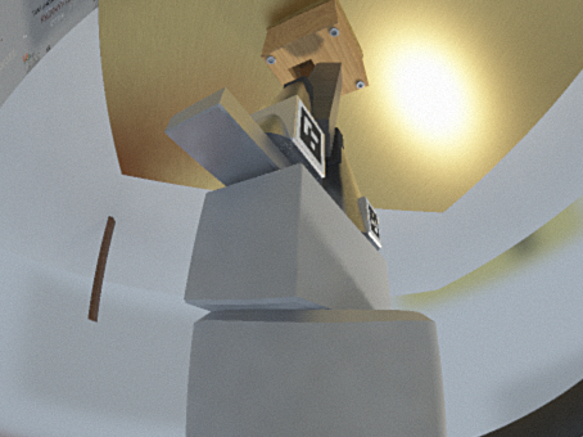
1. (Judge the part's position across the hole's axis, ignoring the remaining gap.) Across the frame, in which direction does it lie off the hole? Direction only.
right
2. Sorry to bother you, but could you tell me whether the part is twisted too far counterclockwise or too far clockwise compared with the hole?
Clockwise
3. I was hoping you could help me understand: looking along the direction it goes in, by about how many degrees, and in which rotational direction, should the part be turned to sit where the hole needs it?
21.9° counterclockwise
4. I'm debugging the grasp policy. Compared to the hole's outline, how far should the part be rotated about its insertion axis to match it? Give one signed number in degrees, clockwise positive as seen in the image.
-21.9°
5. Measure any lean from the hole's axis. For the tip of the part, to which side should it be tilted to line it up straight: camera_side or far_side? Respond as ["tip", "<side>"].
["tip", "camera_side"]
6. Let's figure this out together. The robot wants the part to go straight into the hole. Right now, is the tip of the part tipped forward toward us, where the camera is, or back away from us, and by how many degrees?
Back away from us, 19.8 degrees.
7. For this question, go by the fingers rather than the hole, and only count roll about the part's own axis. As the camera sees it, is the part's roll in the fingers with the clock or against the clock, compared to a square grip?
with the clock
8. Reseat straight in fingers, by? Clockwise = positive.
-22.1°
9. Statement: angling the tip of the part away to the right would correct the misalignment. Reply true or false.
false
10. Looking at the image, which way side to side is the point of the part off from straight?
Right
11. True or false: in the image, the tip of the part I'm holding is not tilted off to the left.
True
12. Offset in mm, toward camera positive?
8 mm
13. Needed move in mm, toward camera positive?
-8 mm
